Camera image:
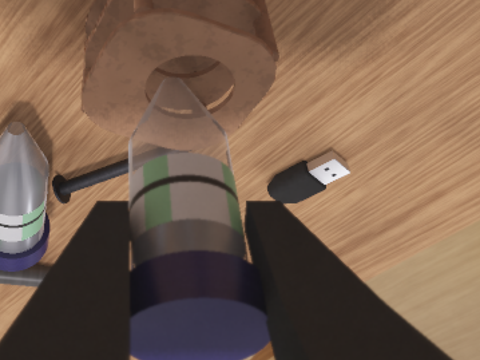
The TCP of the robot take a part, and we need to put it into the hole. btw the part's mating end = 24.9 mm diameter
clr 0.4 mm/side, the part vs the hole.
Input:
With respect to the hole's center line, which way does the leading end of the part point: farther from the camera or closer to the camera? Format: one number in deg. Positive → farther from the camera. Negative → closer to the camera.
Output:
1
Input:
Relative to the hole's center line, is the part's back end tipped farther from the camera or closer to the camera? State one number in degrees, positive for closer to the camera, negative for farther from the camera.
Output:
1
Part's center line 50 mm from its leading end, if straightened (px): [185, 245]
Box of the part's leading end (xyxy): [161, 76, 183, 93]
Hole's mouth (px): [189, 88]
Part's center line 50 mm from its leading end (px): [187, 242]
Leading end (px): [172, 84]
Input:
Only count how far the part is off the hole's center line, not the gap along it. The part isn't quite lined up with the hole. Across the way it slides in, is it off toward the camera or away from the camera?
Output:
toward
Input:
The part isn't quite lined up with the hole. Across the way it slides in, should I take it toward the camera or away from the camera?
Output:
away
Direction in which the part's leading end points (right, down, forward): [-0.01, -0.68, 0.73]
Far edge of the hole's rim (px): [192, 118]
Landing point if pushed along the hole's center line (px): [171, 75]
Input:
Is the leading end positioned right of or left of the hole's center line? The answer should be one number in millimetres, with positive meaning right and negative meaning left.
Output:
-5
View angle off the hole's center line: 45°
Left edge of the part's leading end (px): [161, 86]
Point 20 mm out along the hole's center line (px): [195, 142]
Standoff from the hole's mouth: 4 mm
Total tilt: 1°
